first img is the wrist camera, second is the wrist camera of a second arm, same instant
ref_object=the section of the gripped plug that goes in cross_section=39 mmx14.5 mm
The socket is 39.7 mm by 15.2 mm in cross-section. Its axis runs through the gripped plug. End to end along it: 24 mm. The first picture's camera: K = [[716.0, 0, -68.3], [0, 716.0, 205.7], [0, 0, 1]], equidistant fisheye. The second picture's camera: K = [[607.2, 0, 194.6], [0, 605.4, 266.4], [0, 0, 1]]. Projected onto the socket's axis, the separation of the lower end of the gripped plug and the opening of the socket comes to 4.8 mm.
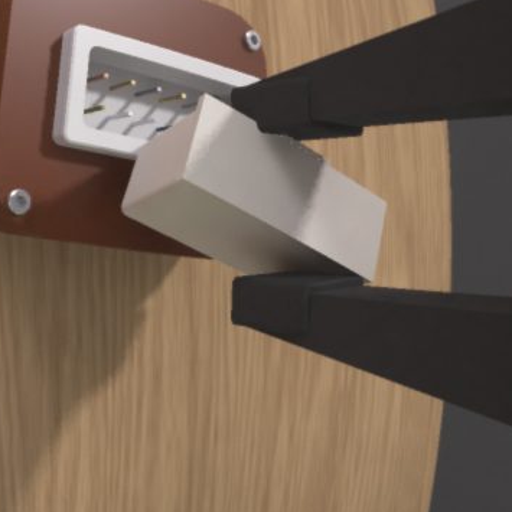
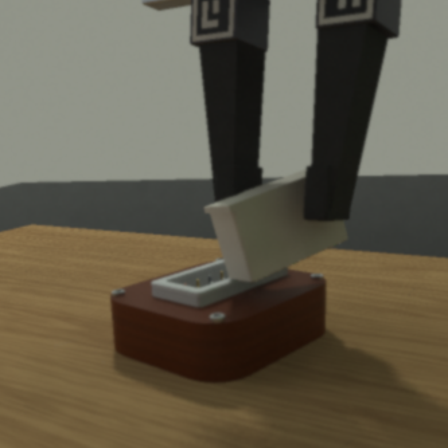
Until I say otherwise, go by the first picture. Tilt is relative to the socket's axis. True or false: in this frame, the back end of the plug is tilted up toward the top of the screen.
True
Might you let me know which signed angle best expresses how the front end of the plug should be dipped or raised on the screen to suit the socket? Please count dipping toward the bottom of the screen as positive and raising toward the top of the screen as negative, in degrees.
-13°
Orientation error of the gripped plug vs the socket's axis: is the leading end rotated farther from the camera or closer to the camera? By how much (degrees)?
Farther, 6°
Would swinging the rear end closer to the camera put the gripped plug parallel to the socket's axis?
No
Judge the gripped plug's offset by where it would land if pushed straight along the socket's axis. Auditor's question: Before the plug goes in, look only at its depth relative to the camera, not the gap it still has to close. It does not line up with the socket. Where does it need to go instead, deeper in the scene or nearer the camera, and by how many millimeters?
Nearer the camera, 4.1 mm
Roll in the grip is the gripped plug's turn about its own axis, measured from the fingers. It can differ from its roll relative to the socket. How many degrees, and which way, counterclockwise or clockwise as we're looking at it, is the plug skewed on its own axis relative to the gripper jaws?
25 degrees clockwise
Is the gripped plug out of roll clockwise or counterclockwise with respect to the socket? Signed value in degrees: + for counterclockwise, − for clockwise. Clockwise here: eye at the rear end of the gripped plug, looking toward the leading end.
-18
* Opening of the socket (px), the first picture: [175, 106]
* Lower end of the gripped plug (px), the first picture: [217, 220]
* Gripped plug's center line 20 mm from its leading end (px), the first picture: [281, 196]
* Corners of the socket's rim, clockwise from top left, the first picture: [90, 43], [252, 91], [247, 163], [81, 126]
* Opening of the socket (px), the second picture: [222, 270]
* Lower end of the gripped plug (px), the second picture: [289, 258]
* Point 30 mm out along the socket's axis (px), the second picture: [219, 180]
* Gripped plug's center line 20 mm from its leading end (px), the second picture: [273, 198]
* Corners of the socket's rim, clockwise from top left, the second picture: [163, 280], [242, 256], [276, 261], [198, 288]
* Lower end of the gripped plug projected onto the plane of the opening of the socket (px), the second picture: [289, 273]
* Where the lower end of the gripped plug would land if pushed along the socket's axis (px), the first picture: [201, 220]
